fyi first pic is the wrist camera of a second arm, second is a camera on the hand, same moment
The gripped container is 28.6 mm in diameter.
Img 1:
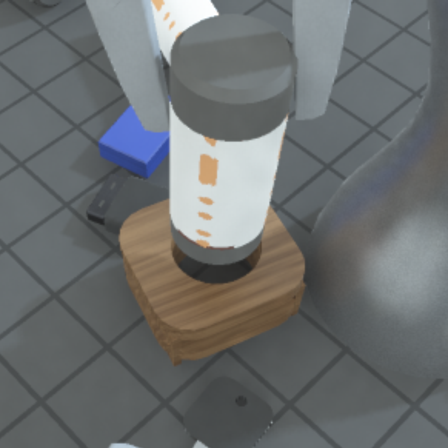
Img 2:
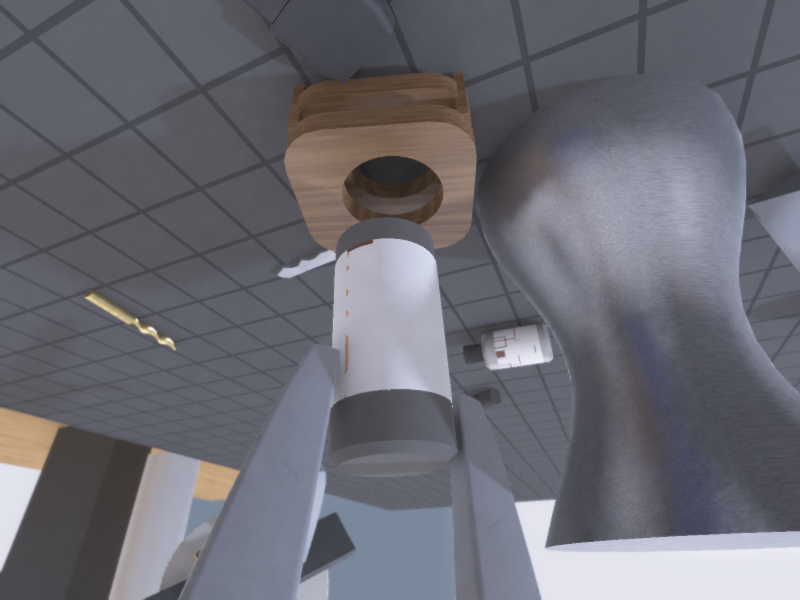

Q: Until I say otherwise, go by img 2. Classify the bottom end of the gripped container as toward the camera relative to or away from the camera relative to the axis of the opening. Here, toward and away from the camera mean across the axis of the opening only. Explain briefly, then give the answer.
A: Img 2: leading end at (385, 245), opening at (392, 196)
Img 1: leading end at (216, 230), opening at (216, 245)
Let g be the gap along the axis, d the offset away from img 2's camera, and s the offset to the right in img 2
s ≈ -2.3 mm
In img 2 it looks 14.0 mm out along the axis: 0.7 g + 0.71 d + 0.01 s = 14.0
In img 1 it looks 4.6 mm out along the axis: 0.59 g - 0.74 d + 0.31 s = 4.6
Solving: g = 15.1 mm, d = 4.9 mm
Answer: Away

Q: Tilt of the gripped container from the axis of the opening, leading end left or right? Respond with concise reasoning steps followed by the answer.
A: Leading end at (385, 245)
50 mm back along its center line: (391, 412)
If it were straight, that would be at (383, 412)
The difference has a component of 8.3 px right
At about 4.27 px/mm, that's 8.3 / 4.27 = 1.9 mm
Its rear end leans asin(1.9 / 50) = 2° that way, so its leading end points left
Answer: Left
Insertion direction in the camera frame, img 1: [0.00, 0.43, 0.91]
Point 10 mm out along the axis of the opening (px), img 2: (392, 221)
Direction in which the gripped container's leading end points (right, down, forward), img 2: [-0.05, -0.85, 0.53]
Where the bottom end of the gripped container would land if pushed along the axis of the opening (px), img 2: (385, 208)
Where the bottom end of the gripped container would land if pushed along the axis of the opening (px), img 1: (215, 258)
